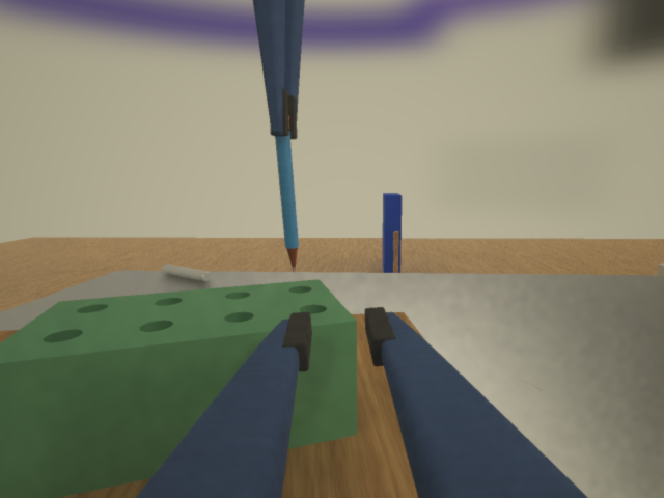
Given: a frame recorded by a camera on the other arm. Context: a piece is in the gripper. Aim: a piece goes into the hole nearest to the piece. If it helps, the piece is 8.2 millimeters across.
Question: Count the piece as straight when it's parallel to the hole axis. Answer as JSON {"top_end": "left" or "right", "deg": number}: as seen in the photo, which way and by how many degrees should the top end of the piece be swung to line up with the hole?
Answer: {"top_end": "right", "deg": 3}

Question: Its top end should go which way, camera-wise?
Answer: Away from the camera.

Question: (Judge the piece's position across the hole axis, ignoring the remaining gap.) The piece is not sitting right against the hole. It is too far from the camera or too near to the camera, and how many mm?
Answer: Too far from the camera, by 11.2 mm.

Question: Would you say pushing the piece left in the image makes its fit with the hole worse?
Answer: Yes

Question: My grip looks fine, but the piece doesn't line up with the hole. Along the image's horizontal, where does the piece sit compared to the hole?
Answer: To the left of it.
